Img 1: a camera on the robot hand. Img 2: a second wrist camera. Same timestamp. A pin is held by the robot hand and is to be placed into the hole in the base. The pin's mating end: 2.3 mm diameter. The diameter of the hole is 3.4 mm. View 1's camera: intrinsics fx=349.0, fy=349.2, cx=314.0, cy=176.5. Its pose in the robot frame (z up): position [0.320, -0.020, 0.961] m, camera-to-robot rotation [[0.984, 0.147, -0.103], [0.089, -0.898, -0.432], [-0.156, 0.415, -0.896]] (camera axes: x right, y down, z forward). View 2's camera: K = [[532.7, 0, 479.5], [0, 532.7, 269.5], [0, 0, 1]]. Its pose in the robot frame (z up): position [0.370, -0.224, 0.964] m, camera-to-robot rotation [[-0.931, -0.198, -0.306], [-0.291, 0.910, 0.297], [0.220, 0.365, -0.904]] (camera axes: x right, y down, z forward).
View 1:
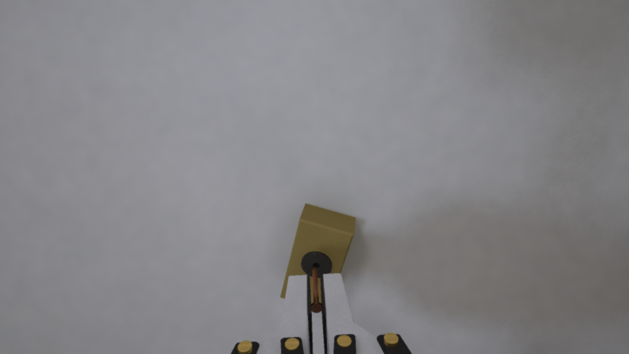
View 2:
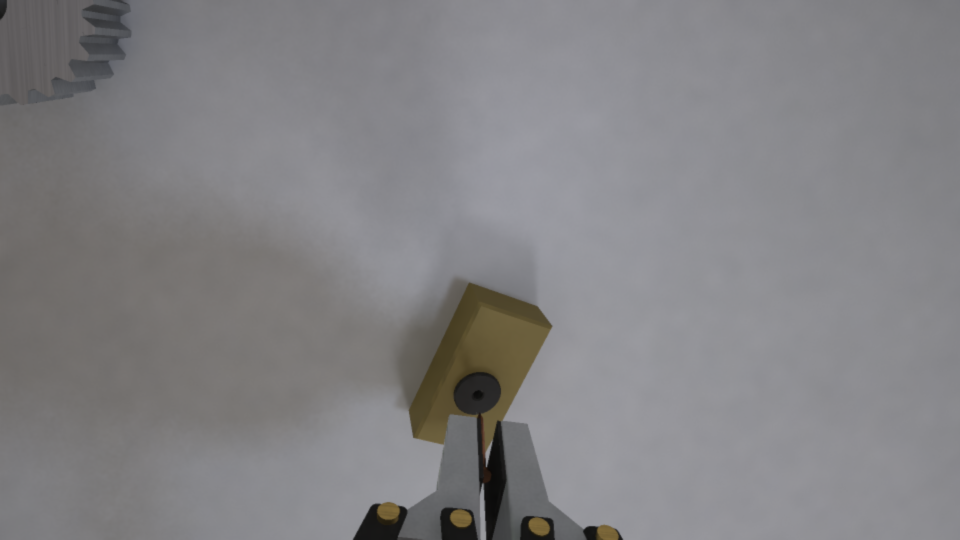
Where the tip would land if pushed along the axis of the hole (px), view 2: (476, 403)
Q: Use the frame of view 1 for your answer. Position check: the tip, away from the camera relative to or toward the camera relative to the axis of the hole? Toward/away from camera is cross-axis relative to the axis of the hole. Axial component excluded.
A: Toward
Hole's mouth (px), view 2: (478, 395)
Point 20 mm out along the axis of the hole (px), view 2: (493, 435)
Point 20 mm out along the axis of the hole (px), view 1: (309, 294)
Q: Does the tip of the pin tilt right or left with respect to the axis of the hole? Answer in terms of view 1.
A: Left
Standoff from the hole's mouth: 4.9 mm
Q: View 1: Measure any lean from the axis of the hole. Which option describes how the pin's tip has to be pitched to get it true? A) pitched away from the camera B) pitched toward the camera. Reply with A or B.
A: B
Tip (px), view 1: (314, 267)
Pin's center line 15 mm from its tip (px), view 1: (315, 288)
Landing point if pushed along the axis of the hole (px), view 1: (316, 260)
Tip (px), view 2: (479, 413)
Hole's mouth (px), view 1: (316, 266)
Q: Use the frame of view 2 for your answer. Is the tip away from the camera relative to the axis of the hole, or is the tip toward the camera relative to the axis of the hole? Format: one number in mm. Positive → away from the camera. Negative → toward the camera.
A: 2.9
